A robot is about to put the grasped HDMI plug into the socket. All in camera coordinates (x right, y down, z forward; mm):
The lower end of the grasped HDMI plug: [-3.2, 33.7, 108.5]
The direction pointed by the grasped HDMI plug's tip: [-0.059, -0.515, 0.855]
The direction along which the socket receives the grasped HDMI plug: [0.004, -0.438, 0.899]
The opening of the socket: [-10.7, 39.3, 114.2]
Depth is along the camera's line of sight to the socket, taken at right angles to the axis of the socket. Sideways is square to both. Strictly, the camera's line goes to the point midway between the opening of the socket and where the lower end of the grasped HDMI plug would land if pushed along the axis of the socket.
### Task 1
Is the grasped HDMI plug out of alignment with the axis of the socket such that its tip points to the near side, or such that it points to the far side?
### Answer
Near side
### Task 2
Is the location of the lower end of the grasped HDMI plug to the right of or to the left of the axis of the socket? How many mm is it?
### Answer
Right, 7 mm
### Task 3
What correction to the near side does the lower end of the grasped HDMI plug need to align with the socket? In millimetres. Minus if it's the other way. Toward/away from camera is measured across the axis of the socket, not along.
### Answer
-8
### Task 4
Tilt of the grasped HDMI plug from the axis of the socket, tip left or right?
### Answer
Left
